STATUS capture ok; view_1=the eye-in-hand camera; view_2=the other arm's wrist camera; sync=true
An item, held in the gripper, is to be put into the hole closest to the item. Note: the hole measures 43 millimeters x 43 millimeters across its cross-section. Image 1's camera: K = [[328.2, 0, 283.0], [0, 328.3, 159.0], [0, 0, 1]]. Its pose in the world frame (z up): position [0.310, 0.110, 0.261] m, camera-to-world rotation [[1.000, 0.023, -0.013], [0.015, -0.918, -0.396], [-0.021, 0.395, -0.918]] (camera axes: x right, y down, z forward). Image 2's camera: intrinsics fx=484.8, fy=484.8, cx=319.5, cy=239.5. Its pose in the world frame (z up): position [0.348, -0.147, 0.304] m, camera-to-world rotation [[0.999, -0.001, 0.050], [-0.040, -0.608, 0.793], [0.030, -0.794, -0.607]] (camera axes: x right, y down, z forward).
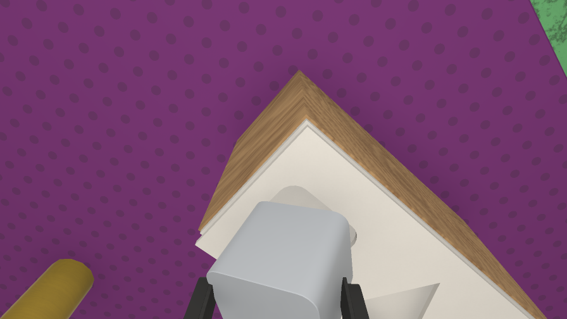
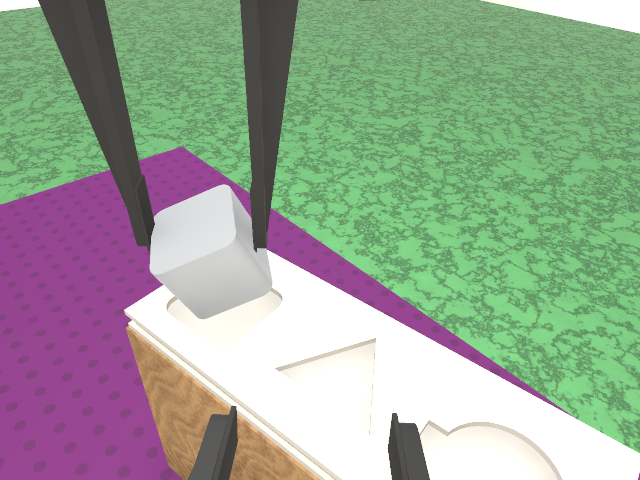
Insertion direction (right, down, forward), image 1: [0.02, -0.40, 0.92]
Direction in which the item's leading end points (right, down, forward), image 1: [0.39, -0.52, 0.76]
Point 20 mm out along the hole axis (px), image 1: (296, 270)
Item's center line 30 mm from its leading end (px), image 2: (198, 235)
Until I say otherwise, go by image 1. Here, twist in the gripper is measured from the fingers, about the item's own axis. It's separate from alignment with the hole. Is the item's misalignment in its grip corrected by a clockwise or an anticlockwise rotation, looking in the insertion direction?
Clockwise
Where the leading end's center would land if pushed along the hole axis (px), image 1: (303, 226)
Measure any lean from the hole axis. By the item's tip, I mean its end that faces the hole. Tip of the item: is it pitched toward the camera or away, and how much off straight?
Toward, 10°
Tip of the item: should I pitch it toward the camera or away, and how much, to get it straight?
Away, 10°
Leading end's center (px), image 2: (231, 275)
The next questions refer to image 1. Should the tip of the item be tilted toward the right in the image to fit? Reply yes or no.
no
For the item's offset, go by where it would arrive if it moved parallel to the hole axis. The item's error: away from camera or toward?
Toward the camera.
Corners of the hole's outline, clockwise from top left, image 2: (159, 306), (227, 261), (289, 298), (222, 352)
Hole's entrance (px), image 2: (225, 302)
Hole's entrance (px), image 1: (295, 239)
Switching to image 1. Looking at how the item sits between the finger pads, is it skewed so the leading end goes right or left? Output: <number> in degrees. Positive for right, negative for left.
+21
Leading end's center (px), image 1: (304, 242)
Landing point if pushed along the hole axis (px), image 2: (233, 292)
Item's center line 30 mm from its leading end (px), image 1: (274, 305)
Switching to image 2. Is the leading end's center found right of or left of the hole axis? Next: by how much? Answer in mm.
Right, 4 mm
